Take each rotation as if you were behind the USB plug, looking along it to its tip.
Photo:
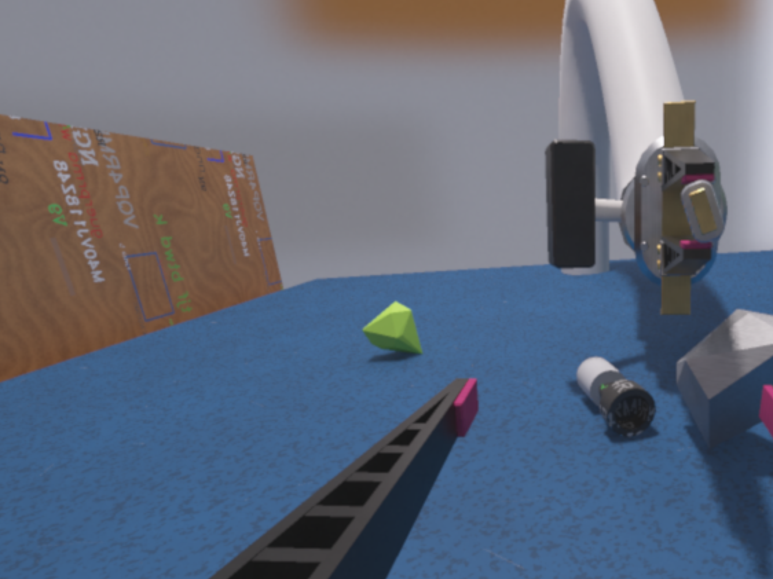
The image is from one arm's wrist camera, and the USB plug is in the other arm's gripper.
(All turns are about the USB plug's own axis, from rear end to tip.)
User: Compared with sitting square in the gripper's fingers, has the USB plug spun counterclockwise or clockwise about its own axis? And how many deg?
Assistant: clockwise, 19.4 deg
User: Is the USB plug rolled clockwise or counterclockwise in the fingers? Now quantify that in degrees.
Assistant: clockwise, 19.4 deg
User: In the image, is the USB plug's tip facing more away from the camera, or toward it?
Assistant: toward
